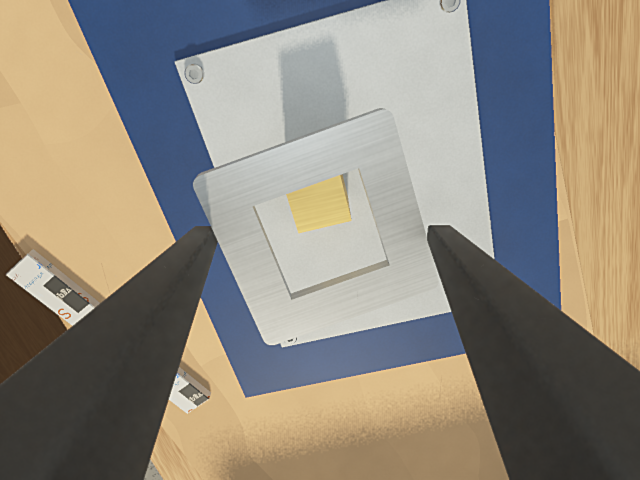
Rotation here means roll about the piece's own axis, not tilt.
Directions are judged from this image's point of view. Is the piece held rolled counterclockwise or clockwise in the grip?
Counterclockwise
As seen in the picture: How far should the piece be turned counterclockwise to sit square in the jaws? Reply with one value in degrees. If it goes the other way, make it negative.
-19
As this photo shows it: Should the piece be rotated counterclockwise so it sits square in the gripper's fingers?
No
